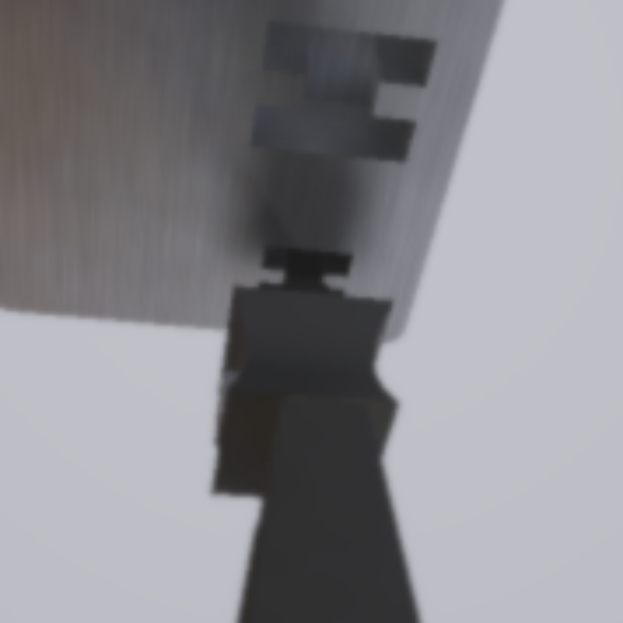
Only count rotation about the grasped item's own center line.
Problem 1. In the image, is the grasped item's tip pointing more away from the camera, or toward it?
Away
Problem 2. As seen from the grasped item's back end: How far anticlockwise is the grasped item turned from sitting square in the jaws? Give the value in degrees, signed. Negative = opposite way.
0
